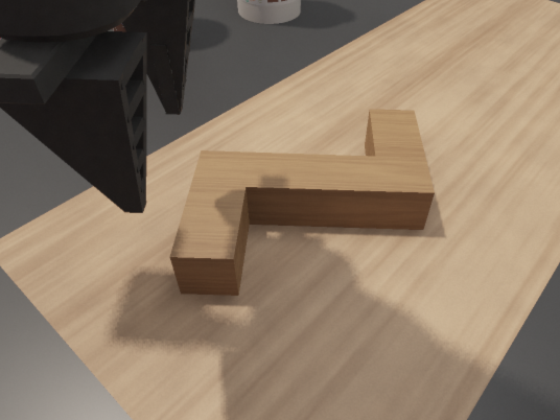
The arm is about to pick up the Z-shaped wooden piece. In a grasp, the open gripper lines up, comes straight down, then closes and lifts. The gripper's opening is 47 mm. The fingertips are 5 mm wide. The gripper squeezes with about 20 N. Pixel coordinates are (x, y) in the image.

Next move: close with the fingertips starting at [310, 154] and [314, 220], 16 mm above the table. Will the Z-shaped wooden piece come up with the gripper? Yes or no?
Yes
